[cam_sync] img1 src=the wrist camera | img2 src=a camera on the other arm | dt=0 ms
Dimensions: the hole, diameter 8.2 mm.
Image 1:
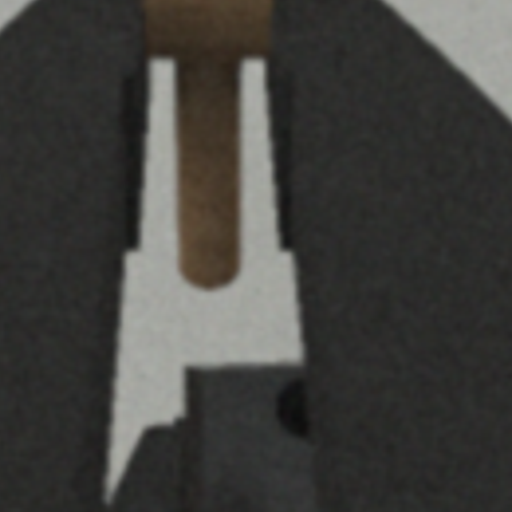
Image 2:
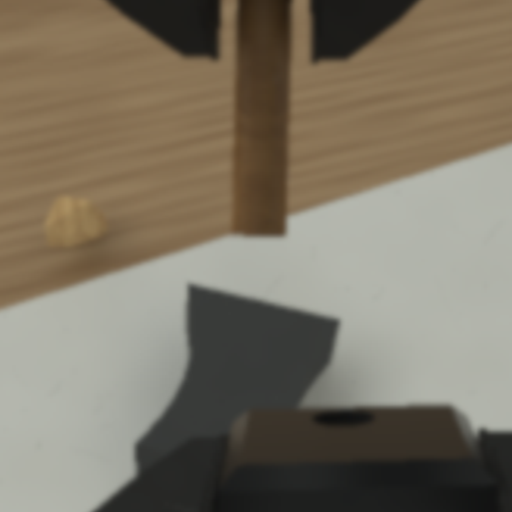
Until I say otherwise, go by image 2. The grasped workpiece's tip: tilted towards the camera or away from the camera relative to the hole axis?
Towards

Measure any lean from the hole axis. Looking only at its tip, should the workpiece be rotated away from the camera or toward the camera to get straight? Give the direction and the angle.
Away from the camera, 2°

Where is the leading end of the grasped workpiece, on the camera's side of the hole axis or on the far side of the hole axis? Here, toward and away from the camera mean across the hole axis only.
Far side

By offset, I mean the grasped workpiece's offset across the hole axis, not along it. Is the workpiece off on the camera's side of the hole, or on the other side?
the other side

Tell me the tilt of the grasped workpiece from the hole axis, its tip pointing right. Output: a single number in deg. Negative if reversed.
-3

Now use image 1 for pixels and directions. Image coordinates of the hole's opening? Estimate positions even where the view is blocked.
(309, 407)

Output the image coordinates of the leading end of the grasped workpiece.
(209, 263)

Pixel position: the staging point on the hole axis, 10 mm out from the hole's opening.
(306, 354)

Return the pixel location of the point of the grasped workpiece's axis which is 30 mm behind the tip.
(207, 59)

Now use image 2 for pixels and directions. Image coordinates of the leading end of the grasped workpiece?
(258, 234)

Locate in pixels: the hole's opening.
(343, 417)

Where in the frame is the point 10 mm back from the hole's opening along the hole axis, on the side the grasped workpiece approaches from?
(341, 341)

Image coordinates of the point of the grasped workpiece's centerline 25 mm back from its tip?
(263, 39)

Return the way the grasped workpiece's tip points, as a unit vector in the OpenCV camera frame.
[-0.03, 1.00, 0.07]

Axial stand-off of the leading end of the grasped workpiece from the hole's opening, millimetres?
24 mm

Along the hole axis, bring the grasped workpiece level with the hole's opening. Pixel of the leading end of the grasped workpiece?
(265, 416)

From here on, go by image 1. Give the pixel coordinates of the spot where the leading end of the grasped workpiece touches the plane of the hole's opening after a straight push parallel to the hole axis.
(222, 396)

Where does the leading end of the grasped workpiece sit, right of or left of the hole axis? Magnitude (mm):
Left, 10 mm

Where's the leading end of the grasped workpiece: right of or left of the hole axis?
Left
